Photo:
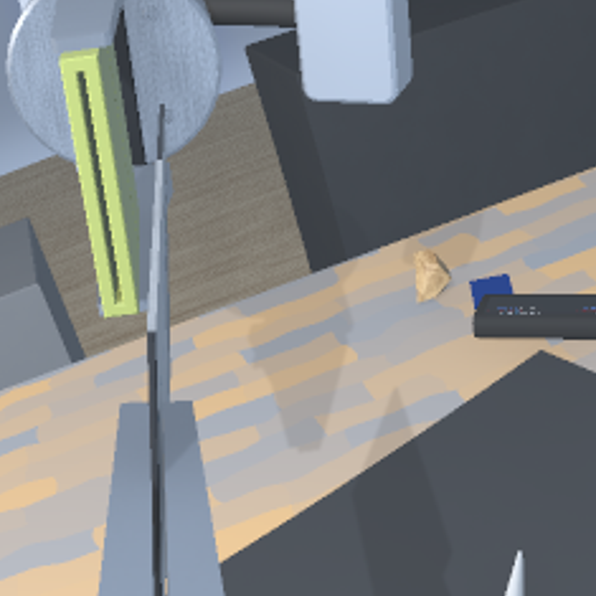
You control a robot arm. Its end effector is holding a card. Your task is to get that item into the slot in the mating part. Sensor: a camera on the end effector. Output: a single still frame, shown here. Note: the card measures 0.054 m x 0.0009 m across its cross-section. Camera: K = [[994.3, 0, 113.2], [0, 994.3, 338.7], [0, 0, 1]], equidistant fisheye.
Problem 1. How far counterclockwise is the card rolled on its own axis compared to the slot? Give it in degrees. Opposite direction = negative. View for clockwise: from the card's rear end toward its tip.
-6
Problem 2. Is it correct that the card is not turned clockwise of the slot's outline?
No
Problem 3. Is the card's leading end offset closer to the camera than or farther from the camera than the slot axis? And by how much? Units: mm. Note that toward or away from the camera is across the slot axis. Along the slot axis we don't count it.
2 mm closer
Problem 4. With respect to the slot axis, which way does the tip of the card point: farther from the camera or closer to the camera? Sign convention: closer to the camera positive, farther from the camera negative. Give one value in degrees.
-1
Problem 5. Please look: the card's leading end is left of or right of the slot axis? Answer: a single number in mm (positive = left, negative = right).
-13
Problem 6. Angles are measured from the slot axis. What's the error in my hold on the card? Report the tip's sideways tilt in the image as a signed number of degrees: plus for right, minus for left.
2°
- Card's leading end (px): (165, 242)
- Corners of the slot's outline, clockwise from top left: (78, 77), (85, 76), (122, 300), (116, 300)
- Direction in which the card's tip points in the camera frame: [0.06, -0.48, 0.88]
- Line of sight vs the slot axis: 22°
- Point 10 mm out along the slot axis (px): (99, 211)
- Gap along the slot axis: 30 mm
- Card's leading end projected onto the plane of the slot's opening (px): (162, 184)
